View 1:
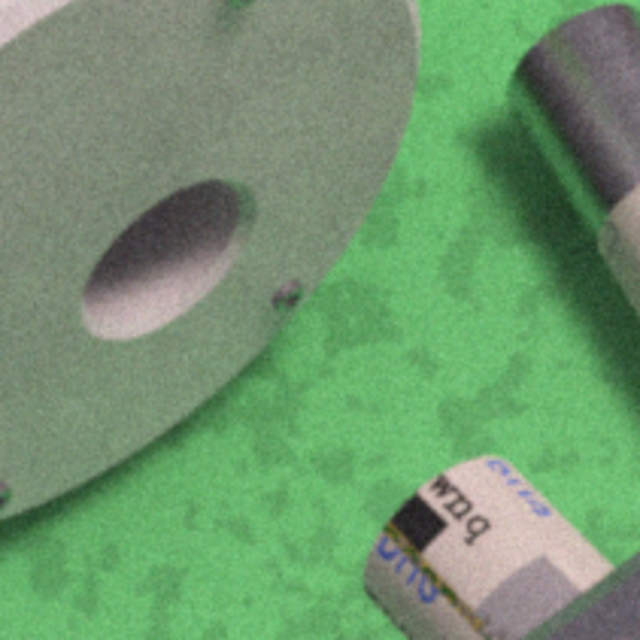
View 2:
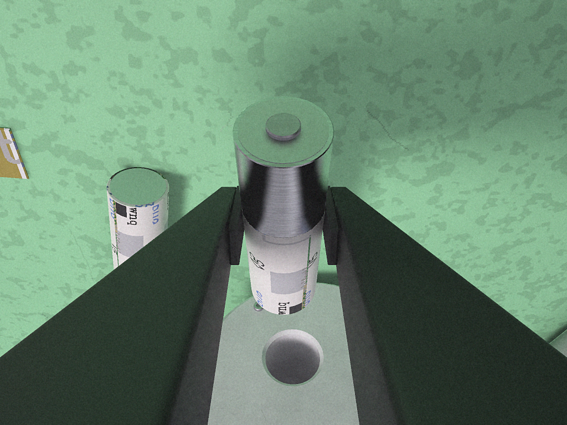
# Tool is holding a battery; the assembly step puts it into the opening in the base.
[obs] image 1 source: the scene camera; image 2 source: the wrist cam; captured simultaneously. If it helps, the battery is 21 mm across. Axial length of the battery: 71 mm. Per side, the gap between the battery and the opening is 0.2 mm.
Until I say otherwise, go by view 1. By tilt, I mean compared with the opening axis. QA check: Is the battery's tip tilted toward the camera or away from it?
The tip is tilted 9.2° away from the camera.
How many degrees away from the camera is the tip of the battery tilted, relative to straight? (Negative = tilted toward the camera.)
9.2°
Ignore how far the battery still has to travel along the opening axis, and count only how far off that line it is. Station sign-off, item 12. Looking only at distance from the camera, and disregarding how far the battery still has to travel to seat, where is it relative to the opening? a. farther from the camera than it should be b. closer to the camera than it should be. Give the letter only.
a
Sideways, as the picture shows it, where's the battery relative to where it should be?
Too far right
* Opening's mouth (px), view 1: (169, 260)
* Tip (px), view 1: (439, 531)
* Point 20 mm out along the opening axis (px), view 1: (277, 386)
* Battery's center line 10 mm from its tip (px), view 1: (497, 591)
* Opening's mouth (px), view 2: (292, 356)
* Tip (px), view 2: (283, 285)
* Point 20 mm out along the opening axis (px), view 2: (293, 328)
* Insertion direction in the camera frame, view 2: [0.00, 0.71, 0.70]
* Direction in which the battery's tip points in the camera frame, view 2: [0.00, 0.59, 0.81]
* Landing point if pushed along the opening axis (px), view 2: (283, 352)
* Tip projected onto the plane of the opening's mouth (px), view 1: (197, 250)
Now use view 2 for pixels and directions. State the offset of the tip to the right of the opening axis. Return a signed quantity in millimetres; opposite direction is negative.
-3.6
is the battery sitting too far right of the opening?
no
